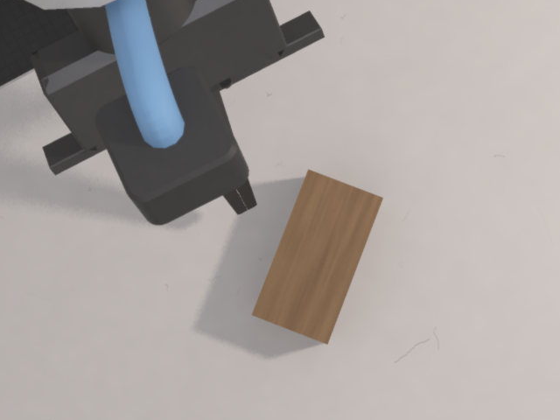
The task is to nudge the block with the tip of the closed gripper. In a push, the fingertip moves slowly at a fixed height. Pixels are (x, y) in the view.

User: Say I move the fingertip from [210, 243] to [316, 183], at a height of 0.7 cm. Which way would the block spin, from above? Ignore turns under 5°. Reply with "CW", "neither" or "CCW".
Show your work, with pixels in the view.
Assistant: In the view, it goes mostly right.
The center of mass is at [317, 257].
The push's line passes above the center of mass.
Pushing right, above the center of mass, turns it clockwise.
Answer: CW
